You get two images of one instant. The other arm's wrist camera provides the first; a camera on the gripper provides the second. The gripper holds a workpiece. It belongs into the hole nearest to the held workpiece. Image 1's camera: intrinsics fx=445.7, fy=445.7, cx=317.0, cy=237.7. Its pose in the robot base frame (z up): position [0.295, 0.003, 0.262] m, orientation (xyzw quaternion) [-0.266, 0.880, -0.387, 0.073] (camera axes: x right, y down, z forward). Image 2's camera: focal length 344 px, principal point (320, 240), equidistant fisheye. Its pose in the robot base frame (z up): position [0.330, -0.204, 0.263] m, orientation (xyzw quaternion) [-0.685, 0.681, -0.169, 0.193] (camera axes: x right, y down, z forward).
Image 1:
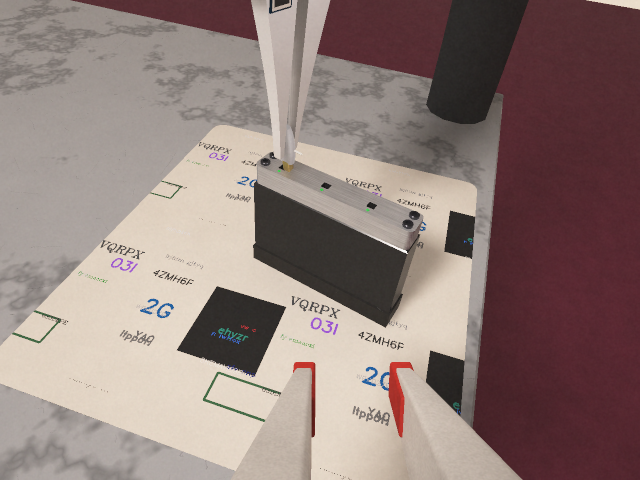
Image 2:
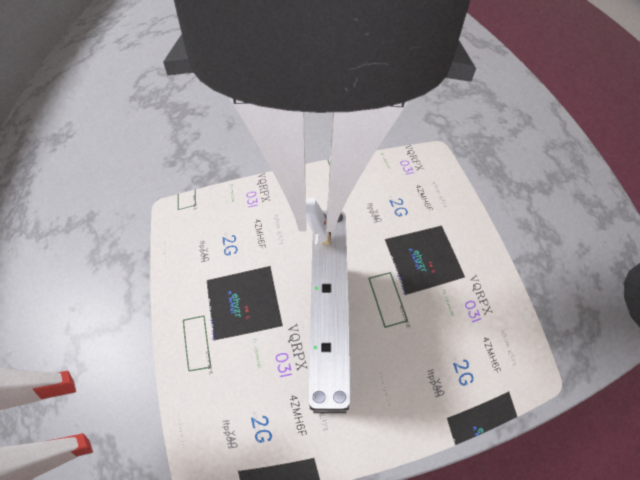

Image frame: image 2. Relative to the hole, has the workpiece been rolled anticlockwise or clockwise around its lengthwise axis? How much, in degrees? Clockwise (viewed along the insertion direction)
Can't tell exactly from this view: probably between 29° clockwise and 3° anticlockwise. I'd look again from closer, or from another side.
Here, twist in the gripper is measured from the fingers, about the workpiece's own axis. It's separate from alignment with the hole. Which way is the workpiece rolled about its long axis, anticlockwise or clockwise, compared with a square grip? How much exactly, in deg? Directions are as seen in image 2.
Unclear from this view: somewhere between 11° clockwise and 20° anticlockwise. I'd look again from closer, or from another side.
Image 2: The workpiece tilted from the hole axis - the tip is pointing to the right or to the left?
right
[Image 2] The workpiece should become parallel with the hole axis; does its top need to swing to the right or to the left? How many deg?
right, 12°
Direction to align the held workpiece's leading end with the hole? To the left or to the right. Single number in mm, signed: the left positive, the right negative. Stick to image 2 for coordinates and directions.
-0.2
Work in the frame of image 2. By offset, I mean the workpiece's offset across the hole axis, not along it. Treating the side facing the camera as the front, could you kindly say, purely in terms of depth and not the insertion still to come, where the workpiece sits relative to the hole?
In front of it
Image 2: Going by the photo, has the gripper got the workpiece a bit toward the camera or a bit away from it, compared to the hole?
A bit toward the camera, 3.8 mm.
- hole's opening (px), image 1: (283, 167)
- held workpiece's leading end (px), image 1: (288, 168)
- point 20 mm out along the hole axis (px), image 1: (284, 141)
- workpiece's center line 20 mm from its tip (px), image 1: (285, 145)
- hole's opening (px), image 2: (326, 235)
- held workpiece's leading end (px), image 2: (326, 241)
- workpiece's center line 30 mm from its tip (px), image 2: (313, 212)
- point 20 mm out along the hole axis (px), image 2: (326, 216)
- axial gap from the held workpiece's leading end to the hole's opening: 0.7 mm
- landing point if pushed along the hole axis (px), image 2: (326, 241)
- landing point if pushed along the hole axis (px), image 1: (288, 169)
